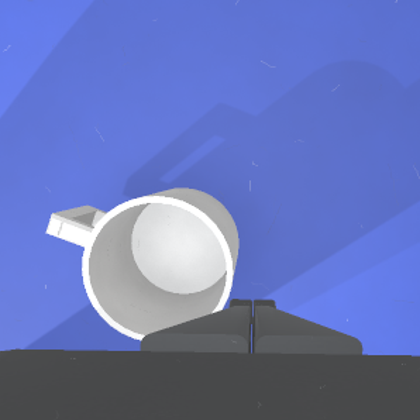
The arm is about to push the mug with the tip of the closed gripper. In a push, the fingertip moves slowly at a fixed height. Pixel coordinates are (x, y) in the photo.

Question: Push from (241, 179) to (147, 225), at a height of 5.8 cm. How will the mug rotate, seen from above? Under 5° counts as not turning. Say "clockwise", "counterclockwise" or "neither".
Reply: counterclockwise
